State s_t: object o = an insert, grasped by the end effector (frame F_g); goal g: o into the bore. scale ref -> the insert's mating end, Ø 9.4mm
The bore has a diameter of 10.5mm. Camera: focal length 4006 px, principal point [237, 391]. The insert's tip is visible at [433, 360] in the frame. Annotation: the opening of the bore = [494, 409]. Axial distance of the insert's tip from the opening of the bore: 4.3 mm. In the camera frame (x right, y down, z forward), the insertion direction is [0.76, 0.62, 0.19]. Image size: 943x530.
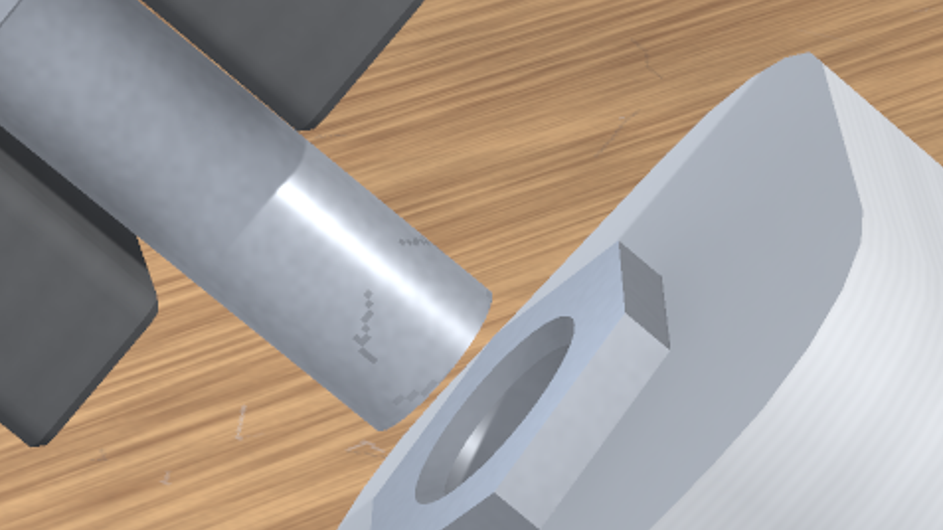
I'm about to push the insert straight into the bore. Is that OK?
Yes. It's lined up and straight, so slide it straight in.
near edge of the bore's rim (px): [512, 425]
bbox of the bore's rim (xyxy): [429, 332, 560, 487]
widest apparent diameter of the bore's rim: 197 px
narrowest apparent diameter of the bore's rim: 47 px
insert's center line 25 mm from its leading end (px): [64, 59]
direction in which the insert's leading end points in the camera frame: [0.77, 0.62, 0.19]
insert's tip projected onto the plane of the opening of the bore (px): [495, 411]
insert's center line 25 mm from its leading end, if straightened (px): [66, 56]
